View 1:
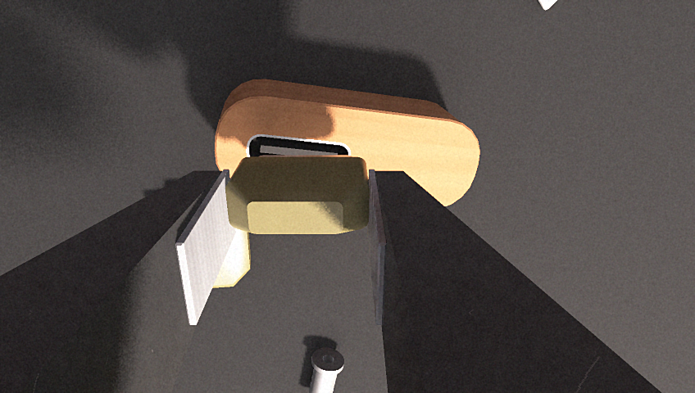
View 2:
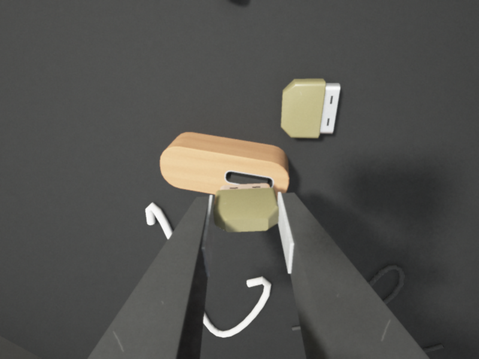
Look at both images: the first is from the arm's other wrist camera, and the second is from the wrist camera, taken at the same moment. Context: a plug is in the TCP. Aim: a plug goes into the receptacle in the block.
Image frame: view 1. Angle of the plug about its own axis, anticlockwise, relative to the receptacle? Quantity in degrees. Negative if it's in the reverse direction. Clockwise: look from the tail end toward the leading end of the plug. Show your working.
Across its leading end, its midline runs from (253, 167) to (358, 167)
Matched to the receptacle, that would run from (253, 159) to (357, 175)
So it's rolled about 9° anticlockwise
So: 9
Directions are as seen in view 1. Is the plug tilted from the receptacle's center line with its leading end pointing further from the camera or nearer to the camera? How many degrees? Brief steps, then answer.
If it were straight, the plug would be seen about 22° from end-on
It's seen about 21° from end-on
Its tail end leans 22 - 21 = 1° nearer to the camera, so its leading end points further from the camera
So: further, 1°
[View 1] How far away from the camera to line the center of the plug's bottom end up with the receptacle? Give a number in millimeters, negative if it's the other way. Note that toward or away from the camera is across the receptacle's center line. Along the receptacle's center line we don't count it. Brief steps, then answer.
View 1: leading end at (305, 167), receptacle at (299, 153)
View 2: leading end at (245, 189), receptacle at (248, 180)
Let g be the gap along the axis, d the offset away from view 1's camera, and s the offset to the right in view 1
s ≈ 1.0 mm
In view 1 it looks 3.8 mm out along the axis: 0.34 g + 0.94 d - 0.01 s = 3.8
In view 2 it looks 5.4 mm out along the axis: 0.53 g - 0.8 d + 0.28 s = 5.4
Solving: g = 10.2 mm, d = 0.4 mm
So: -0.4
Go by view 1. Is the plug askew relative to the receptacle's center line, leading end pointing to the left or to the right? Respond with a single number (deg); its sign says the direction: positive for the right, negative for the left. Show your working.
Leading end at (305, 167)
20 mm back along its center line: (299, 199)
If it were straight, that would be at (312, 200)
The difference has a component of 12.8 px to the left
At about 4.52 px/mm, that's 12.8 / 4.52 = 2.8 mm
Its tail end leans asin(2.8 / 20) = 8° that way, so its leading end points to the right
So: 8
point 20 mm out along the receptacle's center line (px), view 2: (244, 200)
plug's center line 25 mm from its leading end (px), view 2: (246, 219)
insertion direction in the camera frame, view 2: [0.13, -0.51, 0.85]
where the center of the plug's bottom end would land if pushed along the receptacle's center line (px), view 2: (247, 179)
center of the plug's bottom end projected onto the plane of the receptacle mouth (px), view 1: (303, 154)
